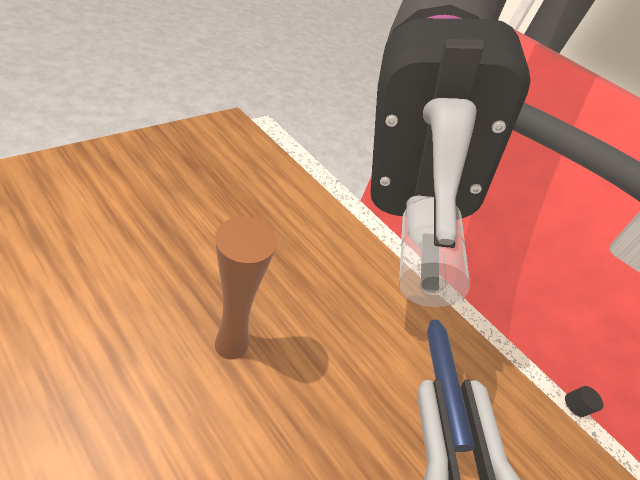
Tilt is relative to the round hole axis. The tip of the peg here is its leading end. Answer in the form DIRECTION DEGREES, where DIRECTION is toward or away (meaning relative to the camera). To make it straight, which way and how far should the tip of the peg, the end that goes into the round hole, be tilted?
away 4
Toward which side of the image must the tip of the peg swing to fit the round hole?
Right
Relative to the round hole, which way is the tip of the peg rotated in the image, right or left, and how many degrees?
Left, 9 degrees
